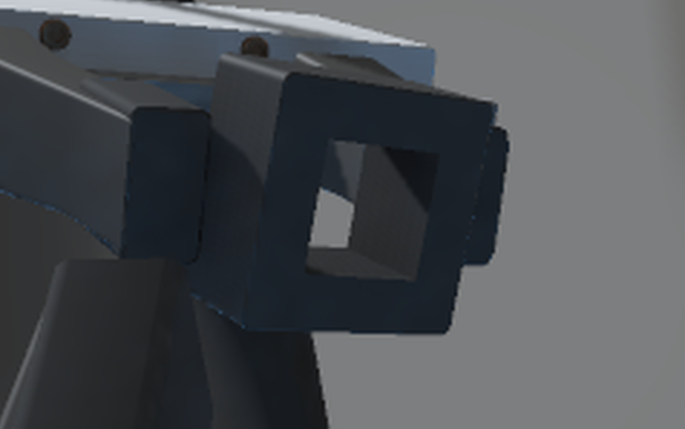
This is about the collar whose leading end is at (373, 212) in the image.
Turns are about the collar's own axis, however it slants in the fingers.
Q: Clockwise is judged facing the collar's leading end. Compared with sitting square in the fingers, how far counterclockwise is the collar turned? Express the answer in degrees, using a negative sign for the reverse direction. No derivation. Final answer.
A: -5
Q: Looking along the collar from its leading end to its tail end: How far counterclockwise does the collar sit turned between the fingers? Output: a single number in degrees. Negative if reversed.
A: -5
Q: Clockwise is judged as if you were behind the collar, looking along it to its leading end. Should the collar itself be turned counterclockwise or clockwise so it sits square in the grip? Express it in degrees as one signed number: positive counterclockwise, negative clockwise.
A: -5
